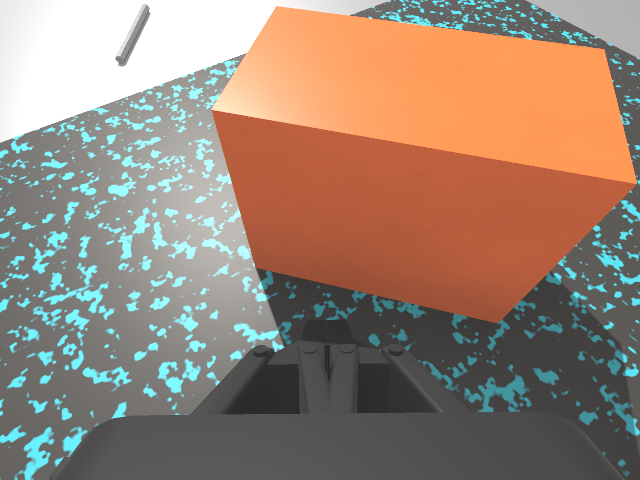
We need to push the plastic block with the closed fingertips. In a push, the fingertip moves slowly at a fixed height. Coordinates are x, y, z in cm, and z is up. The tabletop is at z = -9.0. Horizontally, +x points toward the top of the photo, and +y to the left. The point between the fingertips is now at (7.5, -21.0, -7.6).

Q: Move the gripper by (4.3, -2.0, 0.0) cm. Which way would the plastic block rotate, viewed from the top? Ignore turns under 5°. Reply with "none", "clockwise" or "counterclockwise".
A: none

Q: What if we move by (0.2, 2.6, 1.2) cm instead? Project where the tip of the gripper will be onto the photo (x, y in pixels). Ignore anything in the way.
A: (252, 325)

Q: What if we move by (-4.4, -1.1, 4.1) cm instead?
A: (377, 471)

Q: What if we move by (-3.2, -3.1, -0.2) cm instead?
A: (419, 437)

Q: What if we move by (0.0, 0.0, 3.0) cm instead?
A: (327, 311)

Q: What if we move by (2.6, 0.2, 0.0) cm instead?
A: (320, 280)
